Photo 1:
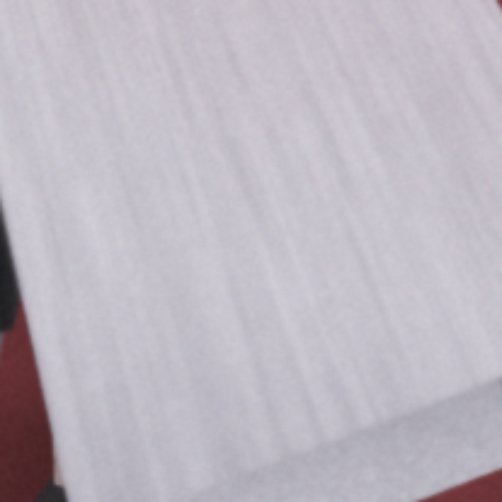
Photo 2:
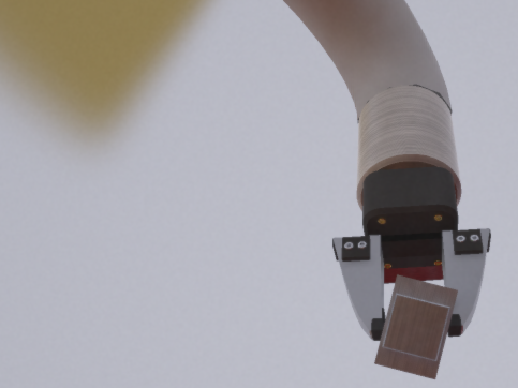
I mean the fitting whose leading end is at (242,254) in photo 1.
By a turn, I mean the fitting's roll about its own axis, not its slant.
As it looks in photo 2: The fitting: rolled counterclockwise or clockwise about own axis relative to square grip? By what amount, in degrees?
Clockwise, 18°
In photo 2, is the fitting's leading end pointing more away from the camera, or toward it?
Toward
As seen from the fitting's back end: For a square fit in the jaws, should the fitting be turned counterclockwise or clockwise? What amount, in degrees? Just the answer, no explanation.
Clockwise, 18°
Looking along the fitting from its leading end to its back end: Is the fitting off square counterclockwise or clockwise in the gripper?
Clockwise
